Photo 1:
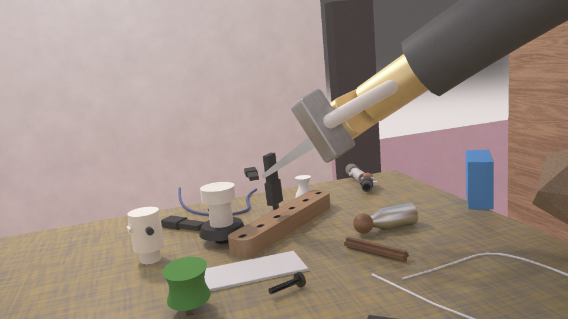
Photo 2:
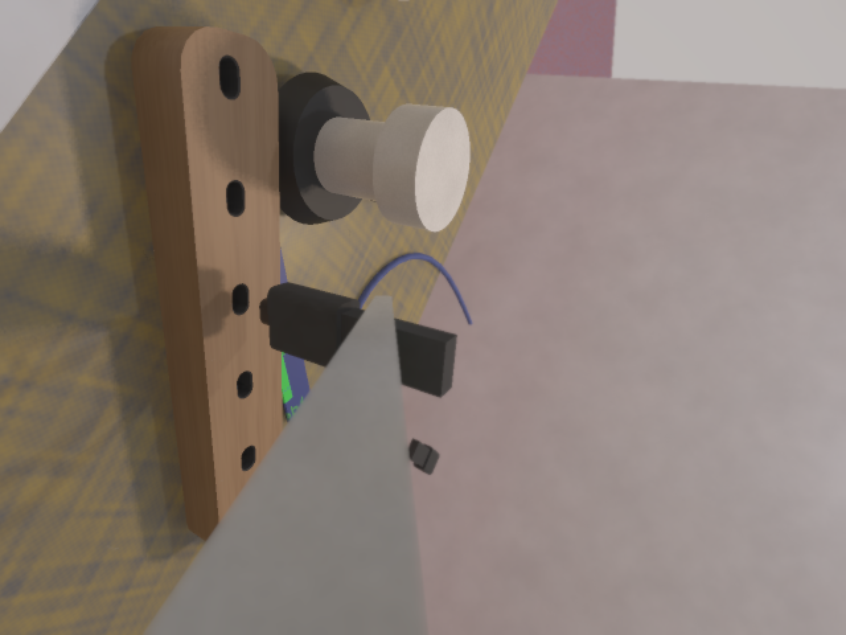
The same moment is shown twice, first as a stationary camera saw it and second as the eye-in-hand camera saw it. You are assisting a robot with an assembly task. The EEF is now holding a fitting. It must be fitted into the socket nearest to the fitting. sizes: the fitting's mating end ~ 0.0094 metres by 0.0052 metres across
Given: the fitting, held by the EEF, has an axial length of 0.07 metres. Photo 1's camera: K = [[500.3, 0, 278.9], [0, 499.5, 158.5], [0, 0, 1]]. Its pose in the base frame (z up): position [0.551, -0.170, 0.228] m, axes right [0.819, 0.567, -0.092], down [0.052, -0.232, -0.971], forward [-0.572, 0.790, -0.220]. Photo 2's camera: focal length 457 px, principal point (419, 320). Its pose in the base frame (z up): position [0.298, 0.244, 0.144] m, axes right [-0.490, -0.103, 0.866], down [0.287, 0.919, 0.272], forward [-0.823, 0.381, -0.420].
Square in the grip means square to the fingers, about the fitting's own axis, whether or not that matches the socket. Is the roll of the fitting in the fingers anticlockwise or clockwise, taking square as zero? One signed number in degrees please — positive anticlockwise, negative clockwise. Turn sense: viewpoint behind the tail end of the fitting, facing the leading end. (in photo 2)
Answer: -6

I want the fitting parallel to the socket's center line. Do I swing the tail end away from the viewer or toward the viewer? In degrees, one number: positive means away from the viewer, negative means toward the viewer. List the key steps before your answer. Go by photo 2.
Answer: Leading end at (265, 310)
50 mm back along its center line: (387, 347)
If it were straight, that would be at (387, 355)
The difference has a component of 2.0 px toward the viewer
At about 1.56 px/mm, that's 2.0 / 1.56 = 1.3 mm
Its tail end leans asin(1.3 / 50) = 1° that way, so its leading end points away from the viewer
=> +1

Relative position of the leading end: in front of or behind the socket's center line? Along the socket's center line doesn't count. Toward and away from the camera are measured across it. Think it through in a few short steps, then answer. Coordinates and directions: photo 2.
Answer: Photo 2: leading end at (265, 310), socket at (240, 299)
Photo 1: leading end at (275, 208), socket at (276, 216)
Let g be the gap along the axis, d the offset away from photo 2's camera, and s the offset downward in photo 2
s ≈ 0.8 mm
In photo 2 it looks 8.6 mm out along the axis: 0.7 g + 0.72 d = 8.6
In photo 1 it looks 10.1 mm out along the axis: 0.94 g + 0.3 d + 0.13 s = 10.1
Solving: g = 9.9 mm, d = 2.3 mm
=> behind

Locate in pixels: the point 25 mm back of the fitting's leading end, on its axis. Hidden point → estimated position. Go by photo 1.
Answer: (273, 189)

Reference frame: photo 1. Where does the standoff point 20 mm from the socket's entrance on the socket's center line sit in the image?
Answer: (275, 201)

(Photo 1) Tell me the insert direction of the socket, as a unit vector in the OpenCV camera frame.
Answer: [0.09, 0.97, 0.22]

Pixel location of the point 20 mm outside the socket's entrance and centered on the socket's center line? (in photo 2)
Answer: (283, 314)

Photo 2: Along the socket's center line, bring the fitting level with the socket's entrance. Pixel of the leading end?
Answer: (245, 303)

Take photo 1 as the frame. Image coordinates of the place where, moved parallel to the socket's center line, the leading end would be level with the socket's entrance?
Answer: (276, 215)

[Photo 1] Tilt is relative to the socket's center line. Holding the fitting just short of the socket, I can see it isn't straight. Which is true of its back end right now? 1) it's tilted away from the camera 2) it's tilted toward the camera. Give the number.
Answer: 2
